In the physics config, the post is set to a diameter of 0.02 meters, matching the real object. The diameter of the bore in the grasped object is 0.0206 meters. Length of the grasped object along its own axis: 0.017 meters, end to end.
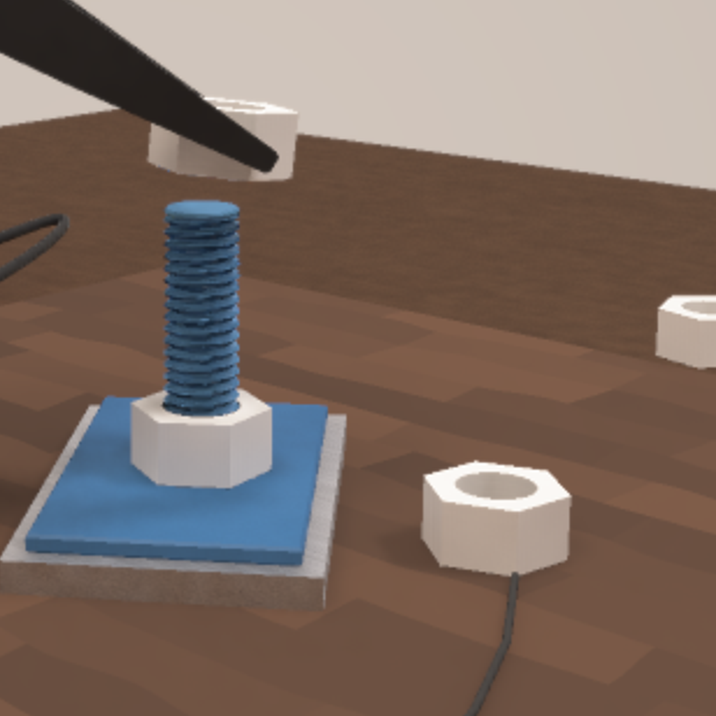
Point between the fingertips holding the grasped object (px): (257, 150)

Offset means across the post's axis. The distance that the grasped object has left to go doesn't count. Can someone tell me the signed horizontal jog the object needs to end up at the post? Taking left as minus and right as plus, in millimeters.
-4.3 mm

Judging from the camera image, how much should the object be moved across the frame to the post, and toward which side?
4.3 mm toward the left
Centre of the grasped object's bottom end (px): (219, 171)
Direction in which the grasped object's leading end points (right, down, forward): [-0.10, 0.98, 0.16]
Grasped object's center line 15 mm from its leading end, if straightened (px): (219, 112)

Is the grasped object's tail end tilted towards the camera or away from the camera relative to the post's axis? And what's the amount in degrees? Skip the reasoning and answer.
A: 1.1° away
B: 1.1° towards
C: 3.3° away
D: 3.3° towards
C

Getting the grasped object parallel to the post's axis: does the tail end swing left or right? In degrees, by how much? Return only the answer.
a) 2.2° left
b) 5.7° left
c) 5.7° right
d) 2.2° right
b

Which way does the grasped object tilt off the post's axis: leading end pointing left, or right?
Left
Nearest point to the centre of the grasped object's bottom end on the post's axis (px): (202, 171)

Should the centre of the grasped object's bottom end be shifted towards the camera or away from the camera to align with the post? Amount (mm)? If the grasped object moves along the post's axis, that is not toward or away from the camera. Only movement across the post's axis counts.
Can't tell exactly from this view: somewhere between 10.0 mm towards and 4.0 mm away. A closer look or another angle would help.
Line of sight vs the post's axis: 78.9°
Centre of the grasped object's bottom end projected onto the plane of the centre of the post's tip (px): (218, 206)
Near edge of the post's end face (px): (201, 214)
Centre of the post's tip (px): (201, 207)
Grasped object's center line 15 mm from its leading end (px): (225, 112)
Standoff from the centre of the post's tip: 9.3 mm
